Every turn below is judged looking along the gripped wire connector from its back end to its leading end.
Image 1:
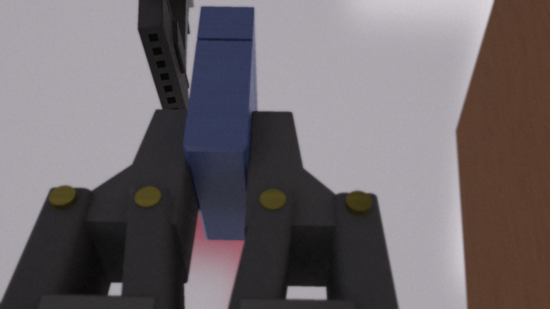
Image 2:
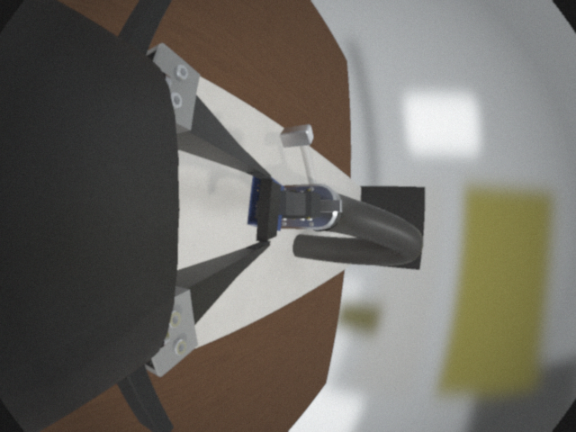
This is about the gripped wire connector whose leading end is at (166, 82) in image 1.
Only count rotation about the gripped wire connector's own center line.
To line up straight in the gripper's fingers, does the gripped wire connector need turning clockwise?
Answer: no

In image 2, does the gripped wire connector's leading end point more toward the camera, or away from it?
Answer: away

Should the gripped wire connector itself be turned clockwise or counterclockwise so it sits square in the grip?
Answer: counterclockwise
